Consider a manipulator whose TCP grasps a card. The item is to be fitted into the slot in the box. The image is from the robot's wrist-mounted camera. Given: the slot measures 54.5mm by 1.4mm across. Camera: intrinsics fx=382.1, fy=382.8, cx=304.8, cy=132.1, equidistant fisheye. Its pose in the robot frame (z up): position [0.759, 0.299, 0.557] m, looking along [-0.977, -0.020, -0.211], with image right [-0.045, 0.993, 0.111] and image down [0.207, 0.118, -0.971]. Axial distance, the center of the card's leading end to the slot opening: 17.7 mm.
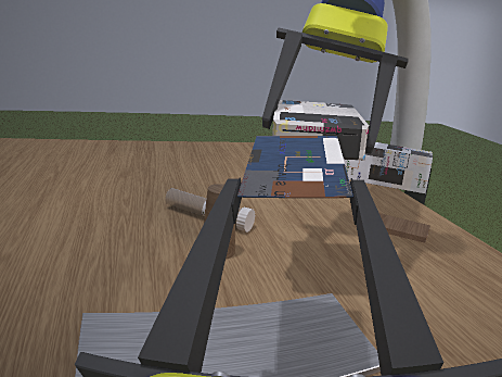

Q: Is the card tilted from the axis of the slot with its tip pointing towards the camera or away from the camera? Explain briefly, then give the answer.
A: If it were straight, the card would be seen about 16° from end-on
It's seen about 19° from end-on
Its rear end leans 19 - 16 = 3° away from the camera, so its tip points towards the camera
So: towards

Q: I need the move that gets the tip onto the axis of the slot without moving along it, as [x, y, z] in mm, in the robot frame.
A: [-1.7, 17.5, -0.6]

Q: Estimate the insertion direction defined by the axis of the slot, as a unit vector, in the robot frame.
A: [-0.99, -0.09, 0.05]

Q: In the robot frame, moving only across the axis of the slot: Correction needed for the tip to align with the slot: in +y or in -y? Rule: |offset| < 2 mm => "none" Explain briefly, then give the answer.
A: Move right ≈ 16.6 mm, along [-0.08, 0.95, 0.30]
Move away from the camera ≈ 5.9 mm, along [-0.07, 0.30, -0.95]
y: 16.6 × 0.95 + 5.9 × 0.3 = 17.5 mm
So: +y

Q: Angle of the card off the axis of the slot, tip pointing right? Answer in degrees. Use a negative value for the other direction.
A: 3

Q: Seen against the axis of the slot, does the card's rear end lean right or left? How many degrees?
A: left, 3 degrees

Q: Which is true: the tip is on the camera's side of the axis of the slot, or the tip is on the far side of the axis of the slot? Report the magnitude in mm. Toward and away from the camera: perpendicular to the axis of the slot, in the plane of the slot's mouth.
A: camera's side, 5.9 mm

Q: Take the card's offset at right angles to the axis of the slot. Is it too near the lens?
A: Yes

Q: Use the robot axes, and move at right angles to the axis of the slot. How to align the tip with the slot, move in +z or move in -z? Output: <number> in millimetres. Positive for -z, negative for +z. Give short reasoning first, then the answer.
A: Move right ≈ 16.6 mm, along [-0.08, 0.95, 0.30]
Move away from the camera ≈ 5.9 mm, along [-0.07, 0.30, -0.95]
z: 16.6 × 0.3 + 5.9 × -0.95 = -0.6 mm
So: 0.6

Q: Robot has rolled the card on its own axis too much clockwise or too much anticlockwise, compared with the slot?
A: anticlockwise

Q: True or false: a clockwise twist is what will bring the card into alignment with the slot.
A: True

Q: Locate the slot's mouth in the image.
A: (320,132)

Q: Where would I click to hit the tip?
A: (296,136)

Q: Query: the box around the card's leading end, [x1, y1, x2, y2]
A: [258, 135, 335, 137]

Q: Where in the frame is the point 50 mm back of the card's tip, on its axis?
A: (296,166)

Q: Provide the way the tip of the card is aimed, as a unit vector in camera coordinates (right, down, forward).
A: [-0.01, -0.32, 0.95]

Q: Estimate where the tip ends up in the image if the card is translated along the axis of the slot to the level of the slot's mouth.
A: (296,129)

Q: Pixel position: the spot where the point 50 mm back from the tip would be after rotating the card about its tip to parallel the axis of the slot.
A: (299,161)

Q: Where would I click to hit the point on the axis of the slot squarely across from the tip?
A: (322,139)

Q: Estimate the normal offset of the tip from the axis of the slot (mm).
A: 17.6 mm
